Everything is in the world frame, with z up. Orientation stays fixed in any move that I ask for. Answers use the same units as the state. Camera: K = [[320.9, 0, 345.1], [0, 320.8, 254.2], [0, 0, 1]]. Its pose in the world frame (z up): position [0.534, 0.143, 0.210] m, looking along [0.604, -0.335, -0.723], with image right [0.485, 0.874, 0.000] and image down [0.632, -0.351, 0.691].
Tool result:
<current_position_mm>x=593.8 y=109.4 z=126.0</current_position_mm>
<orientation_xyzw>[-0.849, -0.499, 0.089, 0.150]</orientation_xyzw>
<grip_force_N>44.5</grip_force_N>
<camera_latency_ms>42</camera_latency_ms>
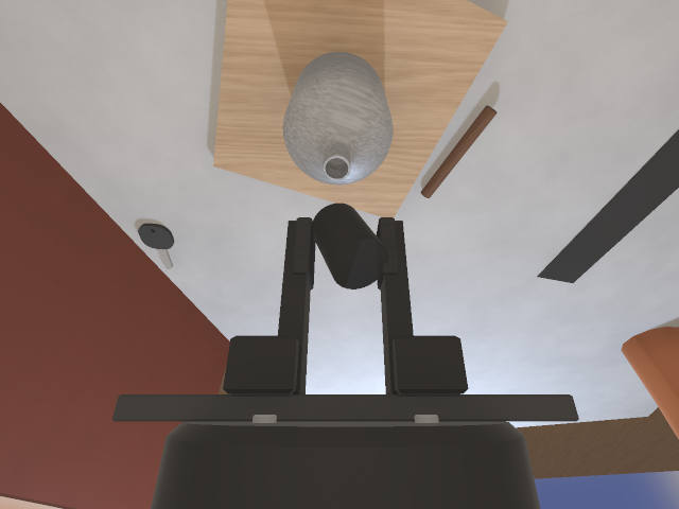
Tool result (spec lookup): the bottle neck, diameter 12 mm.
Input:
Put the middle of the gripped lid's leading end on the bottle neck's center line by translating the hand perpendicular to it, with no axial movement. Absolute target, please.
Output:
x=593.1 y=109.4 z=126.0
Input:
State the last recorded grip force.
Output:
44.5 N
